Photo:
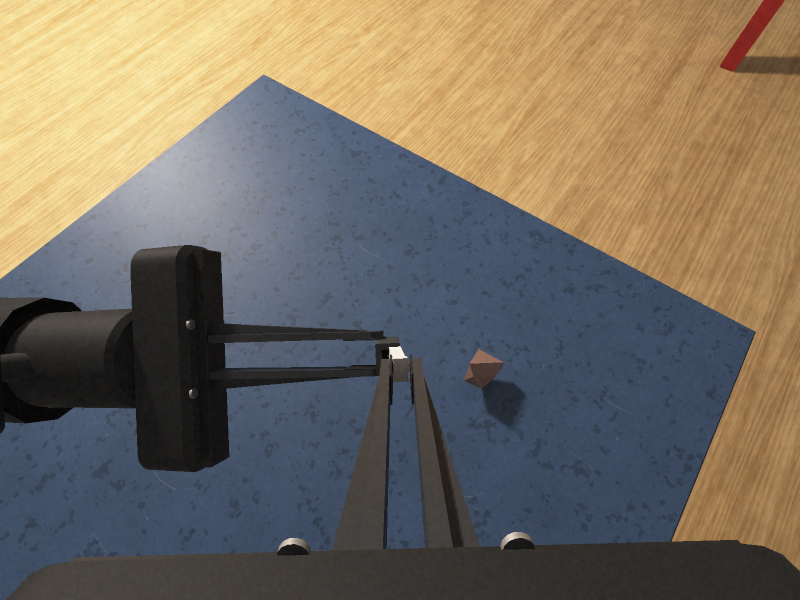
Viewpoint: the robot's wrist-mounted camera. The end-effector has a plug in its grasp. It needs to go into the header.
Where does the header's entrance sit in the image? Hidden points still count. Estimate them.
[388, 358]
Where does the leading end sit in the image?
[395, 355]
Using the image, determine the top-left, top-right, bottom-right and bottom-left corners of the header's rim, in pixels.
[381, 349], [393, 349], [394, 367], [382, 368]
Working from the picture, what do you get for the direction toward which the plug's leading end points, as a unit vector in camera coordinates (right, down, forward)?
[-0.11, -0.14, 0.98]
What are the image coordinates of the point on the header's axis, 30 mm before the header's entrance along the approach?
[387, 369]
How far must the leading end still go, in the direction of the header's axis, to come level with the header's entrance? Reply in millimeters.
Hard to tell when looking along the axis: roughly 0 to 13 mm. A look from the side would settle it.
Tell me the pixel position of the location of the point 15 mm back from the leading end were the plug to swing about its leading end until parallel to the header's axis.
[395, 359]
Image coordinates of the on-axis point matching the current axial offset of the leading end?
[388, 360]
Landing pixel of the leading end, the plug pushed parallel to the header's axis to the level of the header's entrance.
[394, 353]
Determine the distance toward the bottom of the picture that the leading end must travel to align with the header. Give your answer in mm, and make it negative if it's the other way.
2
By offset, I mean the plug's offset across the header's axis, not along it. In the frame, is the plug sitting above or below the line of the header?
Above
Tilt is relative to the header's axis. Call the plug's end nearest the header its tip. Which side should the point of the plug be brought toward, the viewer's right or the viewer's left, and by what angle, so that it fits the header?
The viewer's right, 5°
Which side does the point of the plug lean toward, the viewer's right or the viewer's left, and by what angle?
The viewer's left, 5°
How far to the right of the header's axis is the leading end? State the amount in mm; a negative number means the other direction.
3
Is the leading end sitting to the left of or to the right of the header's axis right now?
right
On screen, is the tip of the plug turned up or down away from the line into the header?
up
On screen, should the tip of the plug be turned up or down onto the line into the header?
down
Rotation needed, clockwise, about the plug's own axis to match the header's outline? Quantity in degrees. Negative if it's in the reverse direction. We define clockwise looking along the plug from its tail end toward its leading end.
0
